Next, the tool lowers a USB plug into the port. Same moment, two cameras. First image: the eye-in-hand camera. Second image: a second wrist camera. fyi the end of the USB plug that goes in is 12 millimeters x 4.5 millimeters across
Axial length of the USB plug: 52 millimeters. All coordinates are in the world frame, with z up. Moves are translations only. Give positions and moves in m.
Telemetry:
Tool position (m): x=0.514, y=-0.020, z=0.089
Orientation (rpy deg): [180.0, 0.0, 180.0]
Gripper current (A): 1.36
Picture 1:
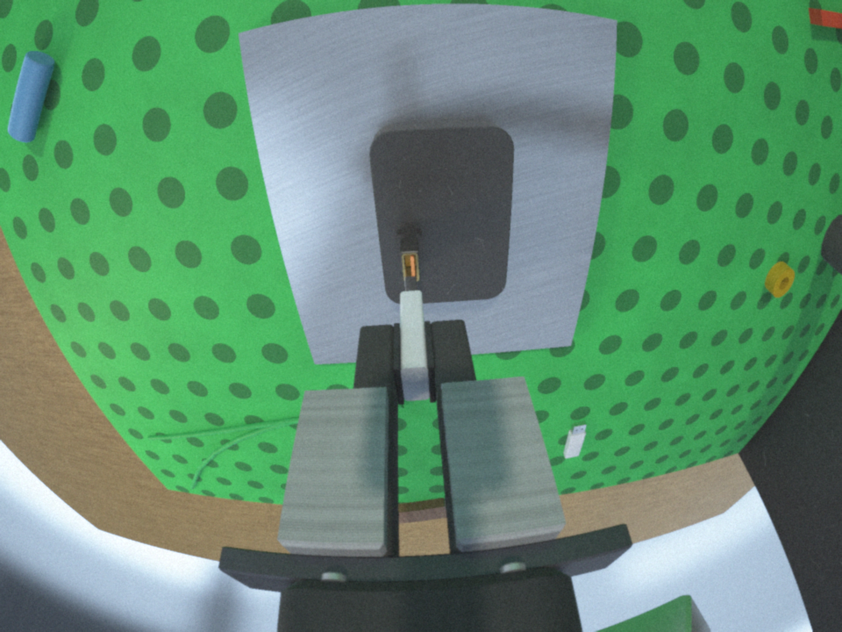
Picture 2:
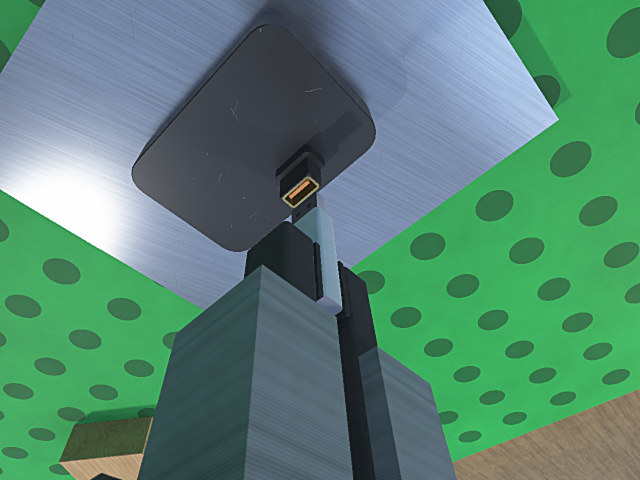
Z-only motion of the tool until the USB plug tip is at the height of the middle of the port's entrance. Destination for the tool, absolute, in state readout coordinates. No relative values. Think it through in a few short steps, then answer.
Now at x=0.514, y=-0.020, z=0.089
Move by x=0.000, y=0.000, z=-0.011
x: 0.514 + 0.000 = 0.514
y: -0.020 + 0.000 = -0.020
z: 0.089 - 0.011 = 0.078
So: x=0.514, y=-0.020, z=0.078
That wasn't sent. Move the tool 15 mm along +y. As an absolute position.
x=0.514, y=-0.005, z=0.089
